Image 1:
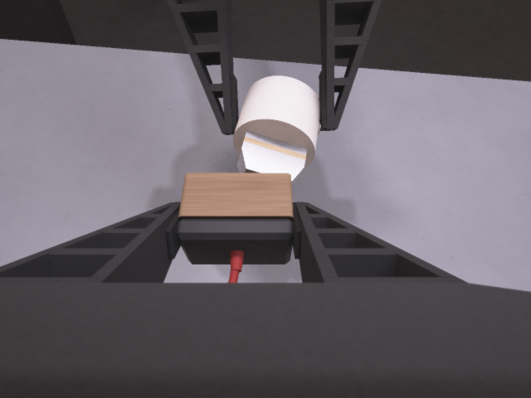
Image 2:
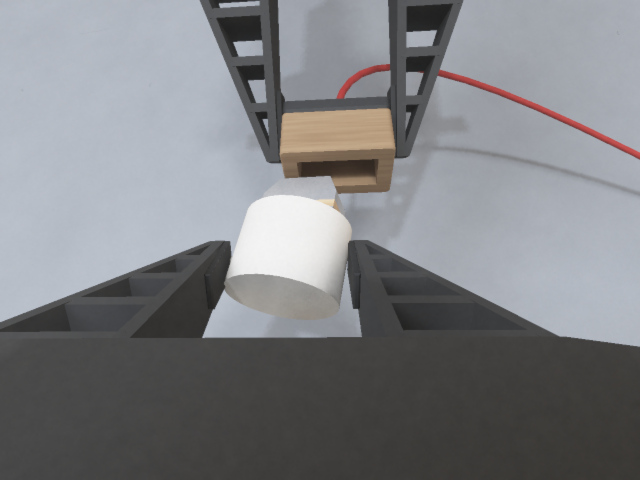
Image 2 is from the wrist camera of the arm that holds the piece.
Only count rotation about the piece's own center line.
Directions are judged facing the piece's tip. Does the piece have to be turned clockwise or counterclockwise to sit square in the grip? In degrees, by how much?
counterclockwise, 17°
